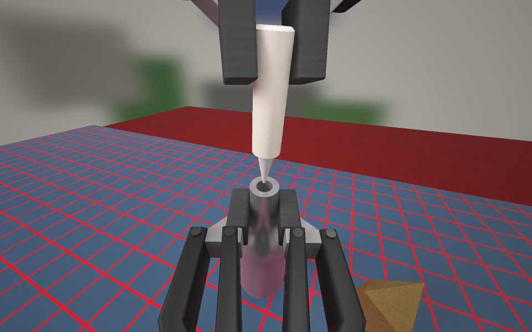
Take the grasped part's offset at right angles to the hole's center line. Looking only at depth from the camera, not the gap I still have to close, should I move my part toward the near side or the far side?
Toward the near side.
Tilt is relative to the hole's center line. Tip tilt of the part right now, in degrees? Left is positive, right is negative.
+2°
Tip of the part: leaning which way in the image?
Left
